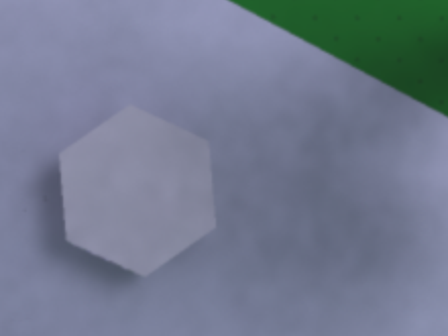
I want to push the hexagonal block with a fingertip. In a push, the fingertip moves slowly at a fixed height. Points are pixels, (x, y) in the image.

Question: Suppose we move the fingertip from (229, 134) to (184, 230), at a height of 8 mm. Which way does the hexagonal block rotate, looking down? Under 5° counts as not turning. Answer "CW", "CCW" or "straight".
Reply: CW
